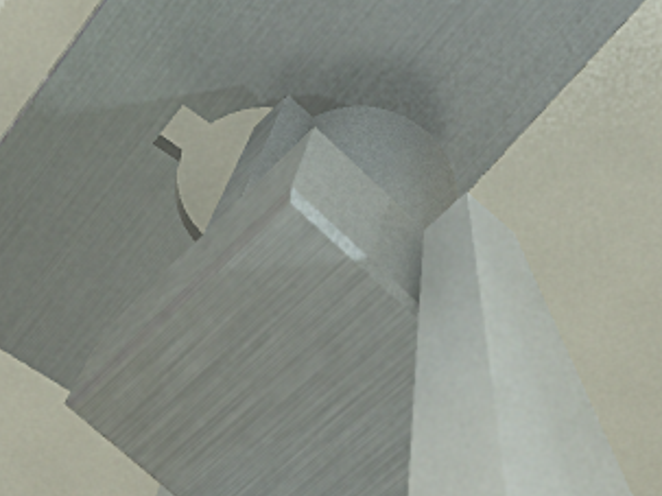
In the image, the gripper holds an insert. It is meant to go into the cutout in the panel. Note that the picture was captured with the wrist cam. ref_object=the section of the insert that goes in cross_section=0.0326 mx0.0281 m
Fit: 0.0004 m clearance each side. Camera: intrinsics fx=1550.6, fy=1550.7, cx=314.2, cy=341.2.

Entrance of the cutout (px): (267, 193)
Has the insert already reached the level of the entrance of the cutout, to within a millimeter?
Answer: No
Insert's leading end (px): (362, 196)
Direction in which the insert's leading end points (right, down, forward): [0.14, -0.48, 0.87]
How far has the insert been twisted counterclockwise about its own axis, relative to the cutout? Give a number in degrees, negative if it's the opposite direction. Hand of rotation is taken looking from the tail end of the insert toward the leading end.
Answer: -5
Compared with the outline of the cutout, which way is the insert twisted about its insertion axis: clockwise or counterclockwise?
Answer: It's twisted clockwise.
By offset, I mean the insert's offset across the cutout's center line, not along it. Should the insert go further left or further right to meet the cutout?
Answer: left
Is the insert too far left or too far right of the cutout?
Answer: right
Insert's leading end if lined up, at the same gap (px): (265, 225)
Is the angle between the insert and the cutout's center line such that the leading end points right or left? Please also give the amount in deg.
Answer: Right, 8 deg
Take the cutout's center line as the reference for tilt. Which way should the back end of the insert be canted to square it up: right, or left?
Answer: It should be canted right.
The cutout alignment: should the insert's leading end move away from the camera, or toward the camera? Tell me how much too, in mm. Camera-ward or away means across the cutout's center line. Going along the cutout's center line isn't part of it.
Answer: Away, 5.0 mm
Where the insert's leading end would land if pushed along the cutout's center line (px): (361, 165)
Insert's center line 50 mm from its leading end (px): (316, 362)
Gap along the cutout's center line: 10.5 mm
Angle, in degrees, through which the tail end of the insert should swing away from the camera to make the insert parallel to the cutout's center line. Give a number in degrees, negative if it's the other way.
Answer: +3
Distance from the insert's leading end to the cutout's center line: 15.2 mm
